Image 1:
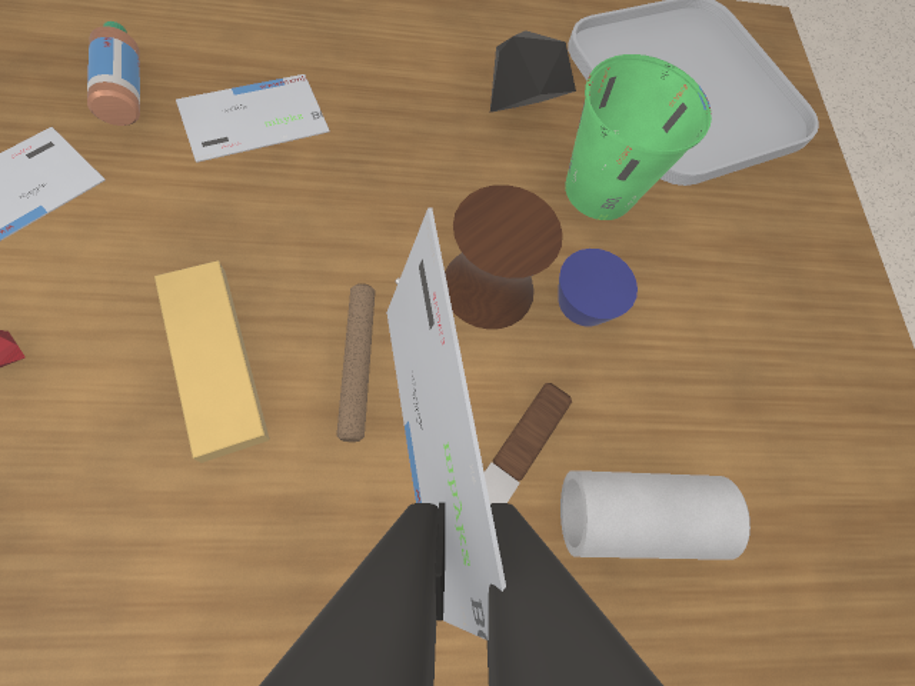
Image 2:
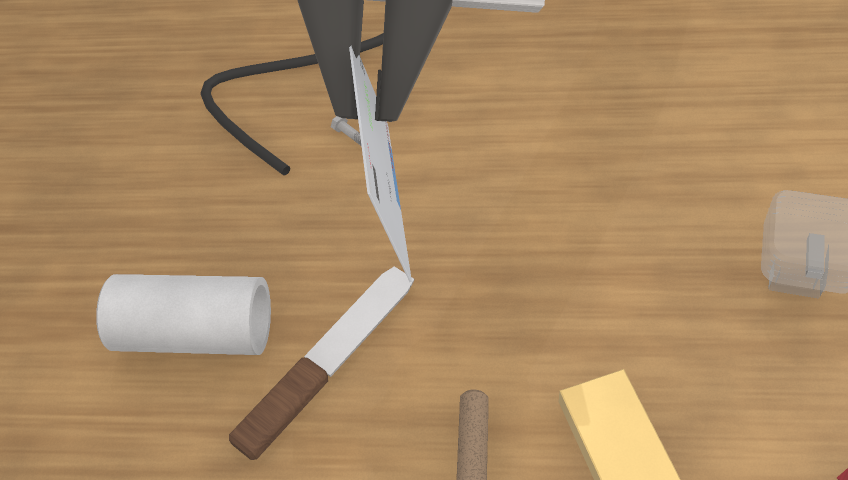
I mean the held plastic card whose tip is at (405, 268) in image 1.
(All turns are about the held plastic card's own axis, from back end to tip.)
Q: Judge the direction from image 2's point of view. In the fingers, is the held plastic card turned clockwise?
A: no
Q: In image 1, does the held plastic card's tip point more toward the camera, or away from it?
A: away
